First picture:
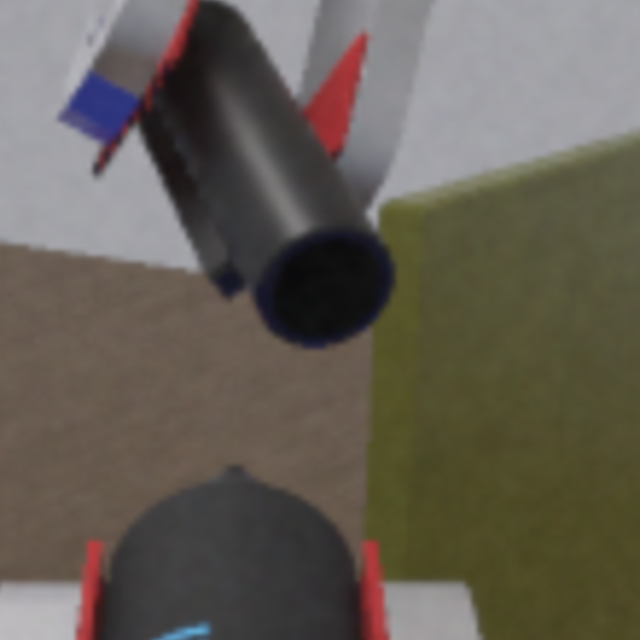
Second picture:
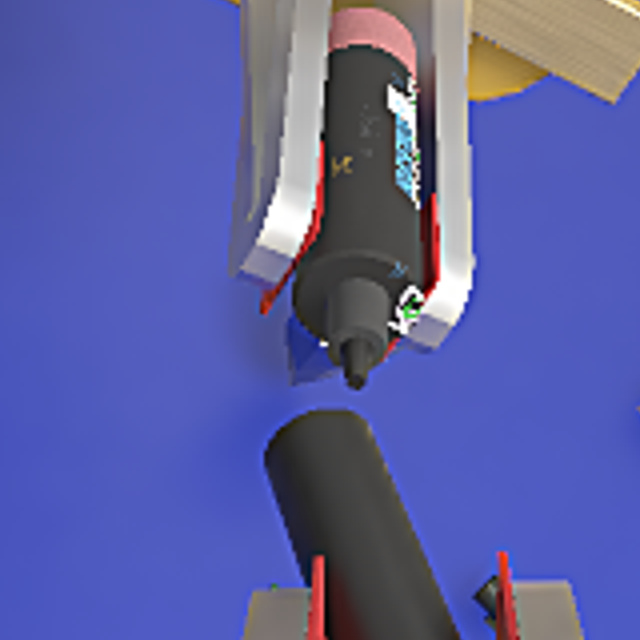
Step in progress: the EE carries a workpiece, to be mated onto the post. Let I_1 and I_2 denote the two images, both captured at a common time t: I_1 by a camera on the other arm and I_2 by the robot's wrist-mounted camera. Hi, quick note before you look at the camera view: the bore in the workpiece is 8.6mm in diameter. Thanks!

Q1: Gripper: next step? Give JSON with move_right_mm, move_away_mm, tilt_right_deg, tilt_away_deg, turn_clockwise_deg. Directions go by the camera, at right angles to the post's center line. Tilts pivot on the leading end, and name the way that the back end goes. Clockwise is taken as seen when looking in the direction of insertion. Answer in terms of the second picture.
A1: {"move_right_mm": 3.7, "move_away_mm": 8.4, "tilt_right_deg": -17, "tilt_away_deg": 2, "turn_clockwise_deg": 0}
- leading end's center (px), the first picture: (327, 289)
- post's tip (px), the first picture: (233, 480)
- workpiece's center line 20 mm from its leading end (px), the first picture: (257, 162)
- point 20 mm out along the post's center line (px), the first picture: (233, 352)
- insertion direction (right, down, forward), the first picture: [0.02, 0.38, -0.93]
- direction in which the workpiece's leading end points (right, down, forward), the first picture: [0.27, 0.50, -0.82]
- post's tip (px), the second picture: (356, 382)
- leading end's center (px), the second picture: (318, 448)
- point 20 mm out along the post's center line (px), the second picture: (353, 520)
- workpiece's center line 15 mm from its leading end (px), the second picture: (362, 563)
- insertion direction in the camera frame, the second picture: [-0.04, -0.67, 0.74]
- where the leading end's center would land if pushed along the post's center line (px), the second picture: (323, 323)
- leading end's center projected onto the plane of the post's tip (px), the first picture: (339, 401)
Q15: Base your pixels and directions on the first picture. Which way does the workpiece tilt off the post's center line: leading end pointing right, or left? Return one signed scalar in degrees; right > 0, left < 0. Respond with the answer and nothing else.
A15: 14.1
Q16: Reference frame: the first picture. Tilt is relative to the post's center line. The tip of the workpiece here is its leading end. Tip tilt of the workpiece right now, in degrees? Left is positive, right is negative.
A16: -14.1°
